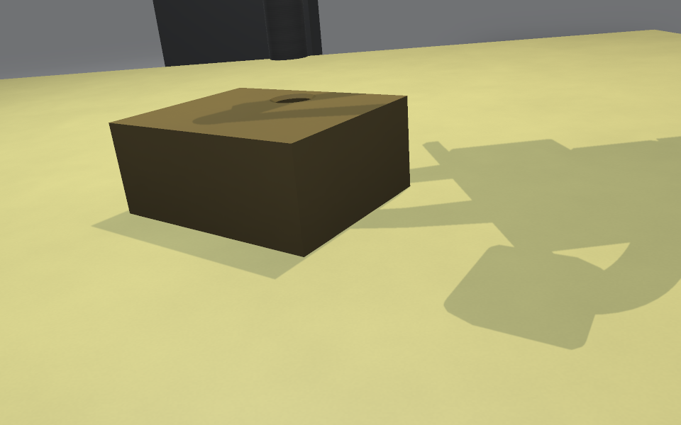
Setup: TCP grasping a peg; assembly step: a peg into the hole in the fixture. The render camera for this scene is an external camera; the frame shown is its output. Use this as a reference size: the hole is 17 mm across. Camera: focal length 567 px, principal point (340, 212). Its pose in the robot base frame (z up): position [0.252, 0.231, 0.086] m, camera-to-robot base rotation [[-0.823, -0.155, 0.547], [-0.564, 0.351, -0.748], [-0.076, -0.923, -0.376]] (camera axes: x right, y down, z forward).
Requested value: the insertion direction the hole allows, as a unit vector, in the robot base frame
[0.00, 0.00, -1.00]
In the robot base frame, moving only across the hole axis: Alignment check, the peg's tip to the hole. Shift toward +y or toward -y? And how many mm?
0.2 mm +y
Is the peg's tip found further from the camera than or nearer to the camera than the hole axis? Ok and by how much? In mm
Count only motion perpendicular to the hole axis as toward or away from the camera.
Unclear from this view: somewhere between 3.0 mm nearer and 8.0 mm further. I'd look again from closer, or from another side.
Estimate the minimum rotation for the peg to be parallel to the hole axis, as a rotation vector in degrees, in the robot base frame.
[0, 0, 0]
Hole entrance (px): (292, 98)
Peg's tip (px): (289, 57)
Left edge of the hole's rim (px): (273, 99)
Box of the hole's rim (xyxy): [273, 94, 312, 102]
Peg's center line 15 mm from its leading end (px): (285, 20)
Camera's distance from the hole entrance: 25.5 cm
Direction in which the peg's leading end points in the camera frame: [0.08, 0.92, 0.38]
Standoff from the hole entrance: 17.4 mm
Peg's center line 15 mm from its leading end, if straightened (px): (285, 20)
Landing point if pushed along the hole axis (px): (293, 98)
